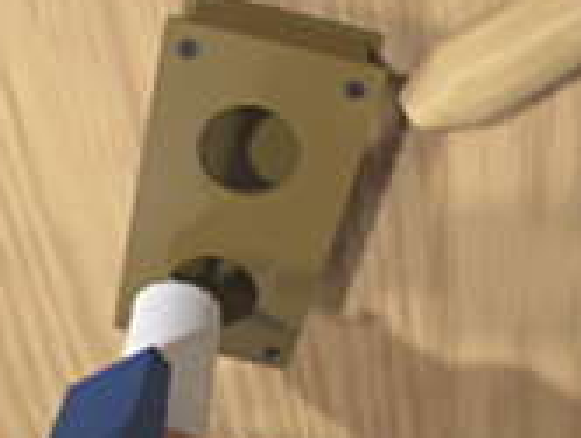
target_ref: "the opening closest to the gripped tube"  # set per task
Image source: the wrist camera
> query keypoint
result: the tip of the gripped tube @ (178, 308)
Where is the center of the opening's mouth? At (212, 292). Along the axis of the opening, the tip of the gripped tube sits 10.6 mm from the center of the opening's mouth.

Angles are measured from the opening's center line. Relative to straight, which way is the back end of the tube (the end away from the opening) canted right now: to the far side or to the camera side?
Far side
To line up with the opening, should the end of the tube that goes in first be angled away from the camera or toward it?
away
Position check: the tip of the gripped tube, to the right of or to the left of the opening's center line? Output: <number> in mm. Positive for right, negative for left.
-6.8
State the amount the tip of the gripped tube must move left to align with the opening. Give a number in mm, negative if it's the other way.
-6.8
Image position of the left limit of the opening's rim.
(168, 280)
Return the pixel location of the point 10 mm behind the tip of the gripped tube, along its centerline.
(172, 342)
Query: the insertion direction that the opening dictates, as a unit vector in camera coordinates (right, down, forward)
[0.14, -0.40, 0.91]
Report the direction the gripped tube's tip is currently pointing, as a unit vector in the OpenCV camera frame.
[0.08, -0.55, 0.83]
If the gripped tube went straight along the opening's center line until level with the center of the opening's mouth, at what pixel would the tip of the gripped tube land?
(186, 280)
